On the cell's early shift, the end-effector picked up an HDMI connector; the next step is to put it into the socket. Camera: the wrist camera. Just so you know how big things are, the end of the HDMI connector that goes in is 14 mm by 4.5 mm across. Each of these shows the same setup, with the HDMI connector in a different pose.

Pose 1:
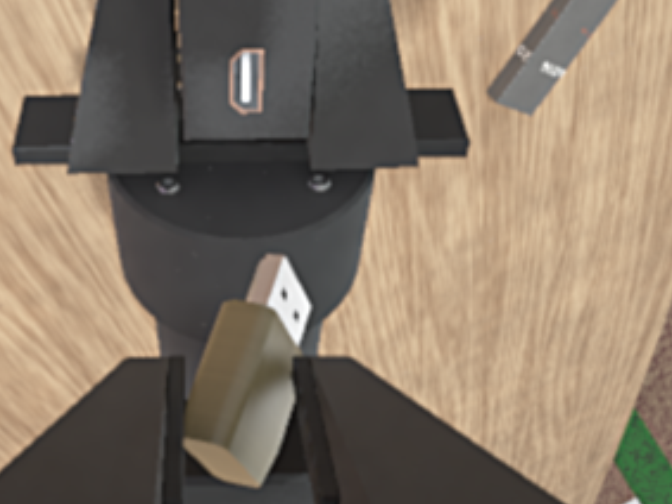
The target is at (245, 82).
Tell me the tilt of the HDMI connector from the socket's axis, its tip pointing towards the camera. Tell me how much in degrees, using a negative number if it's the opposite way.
+6
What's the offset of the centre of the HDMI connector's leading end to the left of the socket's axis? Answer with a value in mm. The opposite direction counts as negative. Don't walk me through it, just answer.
-4.1
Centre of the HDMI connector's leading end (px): (284, 279)
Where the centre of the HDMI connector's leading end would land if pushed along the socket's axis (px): (267, 75)

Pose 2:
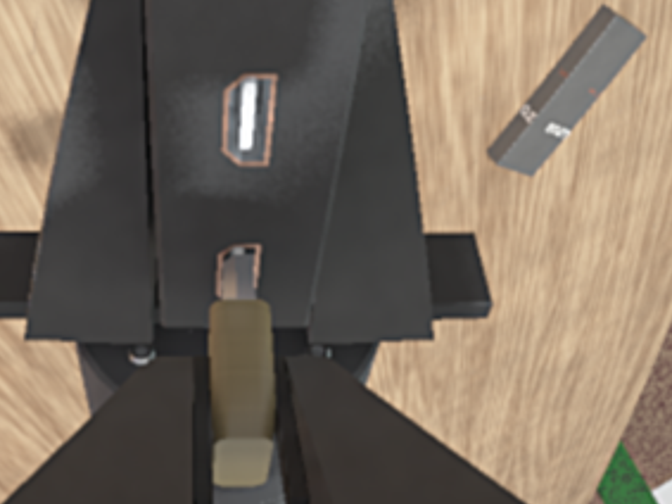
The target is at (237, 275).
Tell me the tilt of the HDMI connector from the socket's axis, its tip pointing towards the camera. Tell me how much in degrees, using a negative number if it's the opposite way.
0
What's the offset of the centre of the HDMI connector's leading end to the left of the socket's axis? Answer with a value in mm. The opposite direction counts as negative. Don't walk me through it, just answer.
+0.2
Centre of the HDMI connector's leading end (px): (236, 280)
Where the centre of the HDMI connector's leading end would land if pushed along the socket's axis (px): (236, 275)

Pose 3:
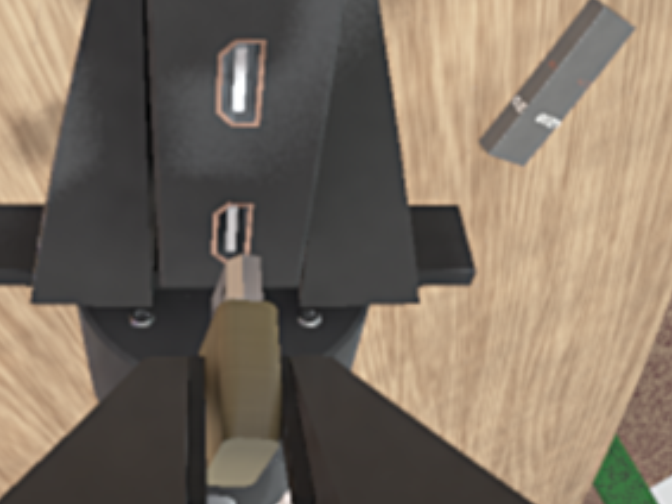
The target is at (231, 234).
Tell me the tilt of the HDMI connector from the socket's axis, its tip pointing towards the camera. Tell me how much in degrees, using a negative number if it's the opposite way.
0
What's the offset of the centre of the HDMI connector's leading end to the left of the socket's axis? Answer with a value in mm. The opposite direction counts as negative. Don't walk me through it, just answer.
-0.1
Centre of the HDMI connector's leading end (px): (233, 280)
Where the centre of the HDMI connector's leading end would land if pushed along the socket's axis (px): (231, 221)

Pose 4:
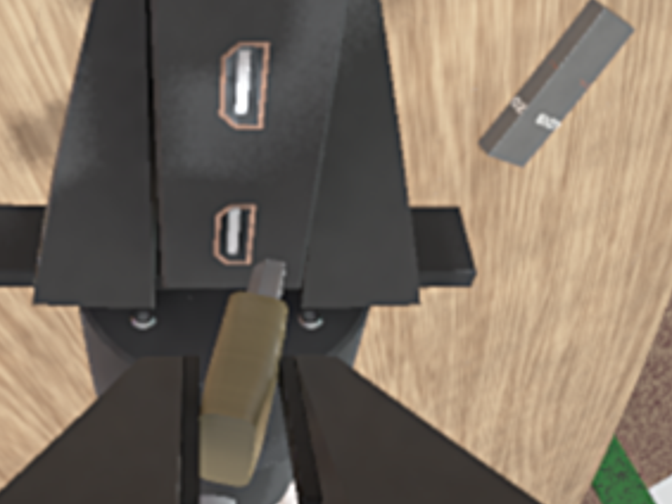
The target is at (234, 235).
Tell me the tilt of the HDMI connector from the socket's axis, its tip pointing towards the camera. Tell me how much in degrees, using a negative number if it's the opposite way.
-10
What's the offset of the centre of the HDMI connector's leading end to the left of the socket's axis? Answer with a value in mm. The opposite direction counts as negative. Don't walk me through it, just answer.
-4.7
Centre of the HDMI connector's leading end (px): (266, 290)
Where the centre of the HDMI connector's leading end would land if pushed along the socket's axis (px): (262, 229)

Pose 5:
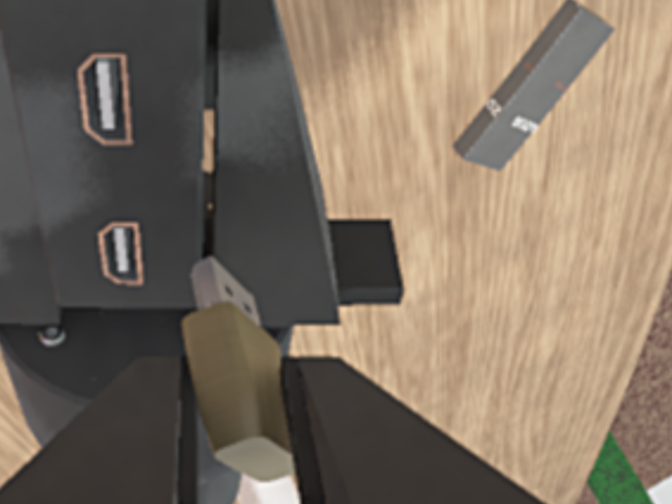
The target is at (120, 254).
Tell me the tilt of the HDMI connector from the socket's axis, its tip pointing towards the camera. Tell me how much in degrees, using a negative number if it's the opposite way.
-1
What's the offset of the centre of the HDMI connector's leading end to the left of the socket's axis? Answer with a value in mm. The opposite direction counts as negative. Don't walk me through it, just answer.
-15.2
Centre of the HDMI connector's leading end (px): (219, 282)
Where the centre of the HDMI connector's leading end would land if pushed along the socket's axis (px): (219, 253)

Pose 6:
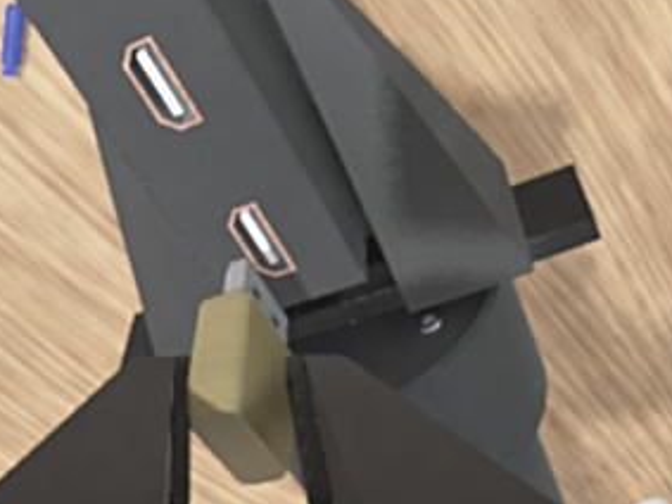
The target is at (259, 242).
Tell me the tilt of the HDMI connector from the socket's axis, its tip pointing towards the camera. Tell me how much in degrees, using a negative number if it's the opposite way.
0
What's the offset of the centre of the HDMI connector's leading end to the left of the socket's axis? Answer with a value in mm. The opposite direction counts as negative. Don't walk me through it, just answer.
0.0
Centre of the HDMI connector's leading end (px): (254, 292)
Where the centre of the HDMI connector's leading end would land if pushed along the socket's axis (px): (259, 242)

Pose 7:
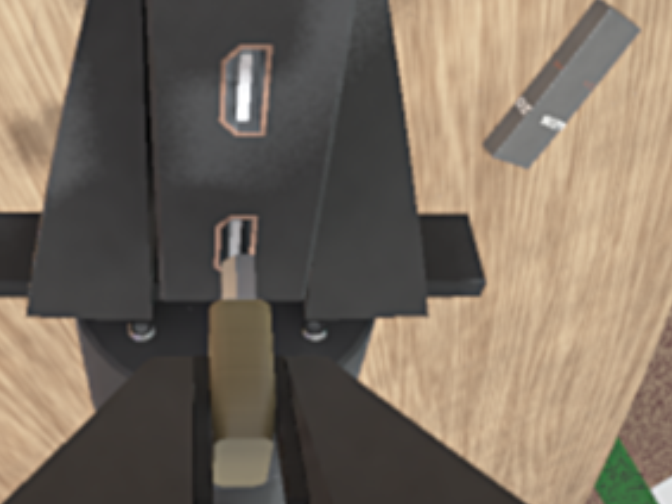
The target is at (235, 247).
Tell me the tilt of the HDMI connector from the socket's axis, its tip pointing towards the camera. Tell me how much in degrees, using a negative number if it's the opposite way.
0
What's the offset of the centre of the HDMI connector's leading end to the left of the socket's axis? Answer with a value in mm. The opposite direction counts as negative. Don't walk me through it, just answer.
0.0
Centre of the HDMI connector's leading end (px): (236, 280)
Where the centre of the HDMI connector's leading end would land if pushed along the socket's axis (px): (235, 247)
